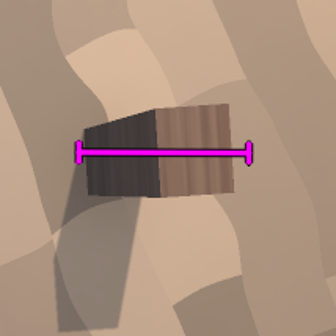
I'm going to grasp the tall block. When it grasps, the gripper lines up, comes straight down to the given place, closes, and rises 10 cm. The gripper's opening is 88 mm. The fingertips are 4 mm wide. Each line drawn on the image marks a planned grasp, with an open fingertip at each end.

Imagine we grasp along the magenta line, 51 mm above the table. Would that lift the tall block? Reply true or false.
true
